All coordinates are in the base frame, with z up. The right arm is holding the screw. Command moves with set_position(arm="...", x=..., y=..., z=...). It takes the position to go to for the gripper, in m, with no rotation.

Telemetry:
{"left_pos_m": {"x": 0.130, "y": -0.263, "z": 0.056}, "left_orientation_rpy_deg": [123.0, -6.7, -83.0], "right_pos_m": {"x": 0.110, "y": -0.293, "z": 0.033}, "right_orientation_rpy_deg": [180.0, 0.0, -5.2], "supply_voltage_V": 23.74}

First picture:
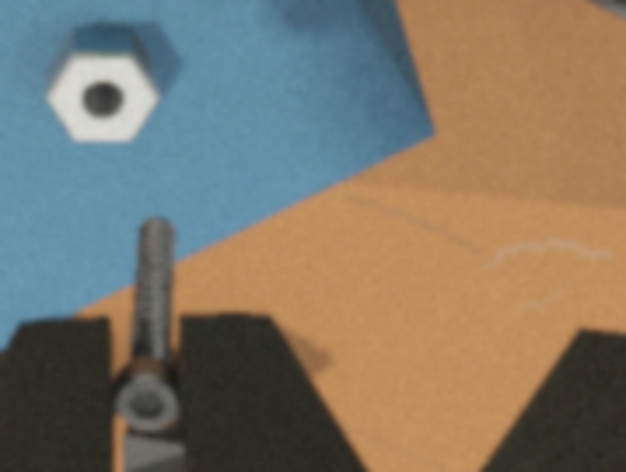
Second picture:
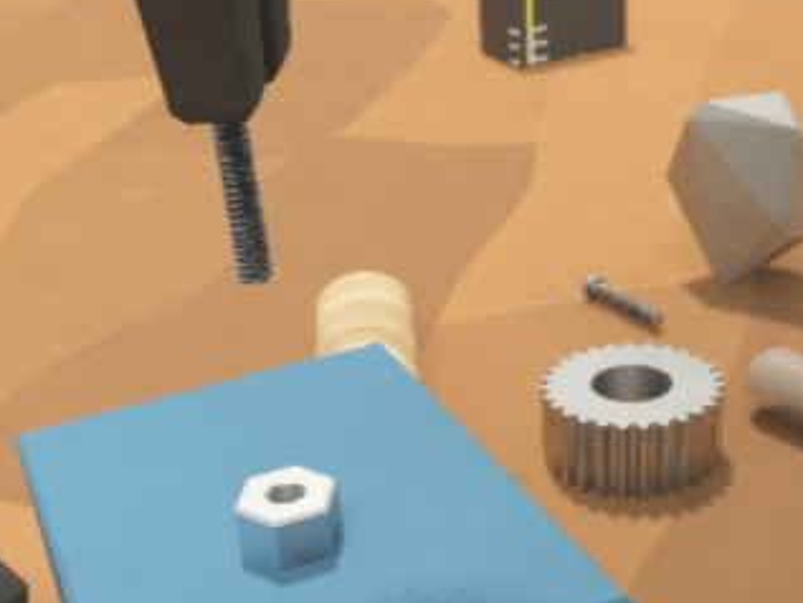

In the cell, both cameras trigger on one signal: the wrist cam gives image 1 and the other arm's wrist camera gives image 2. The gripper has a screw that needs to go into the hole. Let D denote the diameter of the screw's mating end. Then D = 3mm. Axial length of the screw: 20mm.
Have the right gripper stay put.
set_position(arm="right", x=0.110, y=-0.293, z=0.033)

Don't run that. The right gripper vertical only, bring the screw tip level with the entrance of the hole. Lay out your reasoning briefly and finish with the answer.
Now at {"x": 0.110, "y": -0.293, "z": 0.033}
Move by {"x": 0.000, "y": 0.000, "z": -0.023}
x: 0.110 + 0.000 = 0.110
y: -0.293 + 0.000 = -0.293
z: 0.033 - 0.023 = 0.010
Answer: set_position(arm="right", x=0.110, y=-0.293, z=0.010)
